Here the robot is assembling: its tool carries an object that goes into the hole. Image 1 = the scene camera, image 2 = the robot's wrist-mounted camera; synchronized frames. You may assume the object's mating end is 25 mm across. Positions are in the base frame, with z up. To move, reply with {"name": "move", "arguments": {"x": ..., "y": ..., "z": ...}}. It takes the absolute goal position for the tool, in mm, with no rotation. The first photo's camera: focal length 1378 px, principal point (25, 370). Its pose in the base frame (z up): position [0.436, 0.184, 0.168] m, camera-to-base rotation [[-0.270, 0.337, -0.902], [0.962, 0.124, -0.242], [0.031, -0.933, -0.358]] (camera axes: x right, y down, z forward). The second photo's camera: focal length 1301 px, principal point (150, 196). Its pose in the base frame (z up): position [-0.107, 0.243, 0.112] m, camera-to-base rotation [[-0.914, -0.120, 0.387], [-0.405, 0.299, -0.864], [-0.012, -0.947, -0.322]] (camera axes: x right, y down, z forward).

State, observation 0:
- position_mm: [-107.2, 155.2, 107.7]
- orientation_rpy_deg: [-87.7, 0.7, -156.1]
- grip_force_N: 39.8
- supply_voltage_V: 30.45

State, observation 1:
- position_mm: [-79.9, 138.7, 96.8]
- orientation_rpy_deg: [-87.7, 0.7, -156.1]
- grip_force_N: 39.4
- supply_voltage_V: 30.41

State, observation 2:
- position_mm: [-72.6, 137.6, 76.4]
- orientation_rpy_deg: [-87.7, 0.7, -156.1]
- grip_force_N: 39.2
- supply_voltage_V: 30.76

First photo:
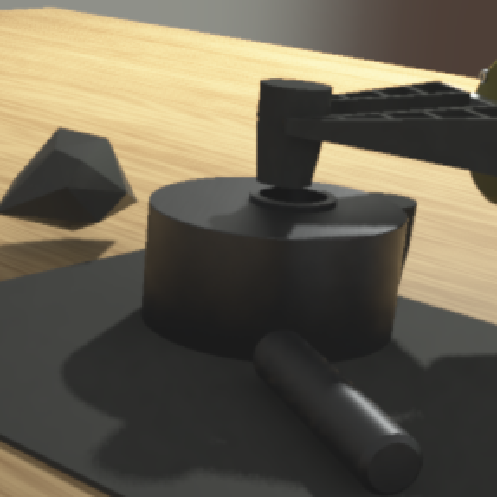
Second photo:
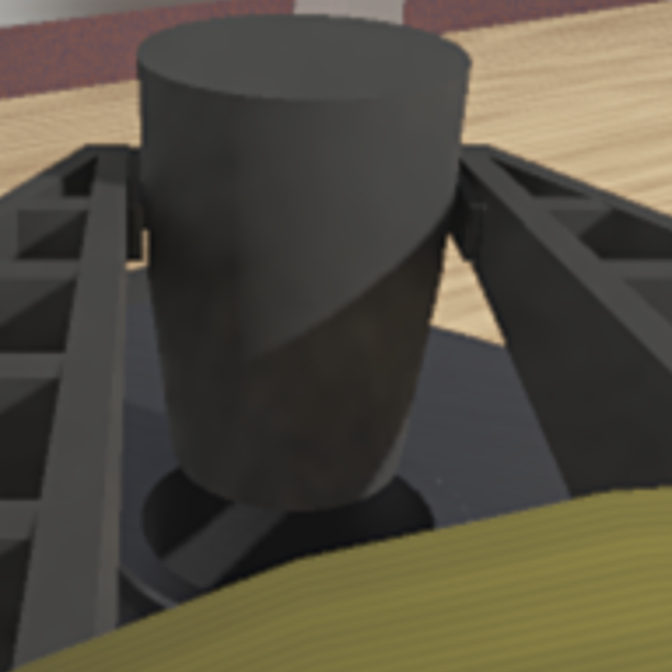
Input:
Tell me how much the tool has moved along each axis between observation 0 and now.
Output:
[34.6, -17.6, -31.3]

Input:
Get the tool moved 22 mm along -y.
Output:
{"name": "move", "arguments": {"x": -72.6, "y": 115.6, "z": 76.4}}

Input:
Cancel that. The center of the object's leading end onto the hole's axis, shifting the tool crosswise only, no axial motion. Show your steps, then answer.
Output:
Now at [-72.6, 137.6, 76.4]
Move by [-1.6, 3.9, 0.0]
x: -72.6 - 1.6 = -74.2
y: 137.6 + 3.9 = 141.5
z: 76.4 + 0.0 = 76.4
Final answer: {"name": "move", "arguments": {"x": -74.2, "y": 141.5, "z": 76.4}}
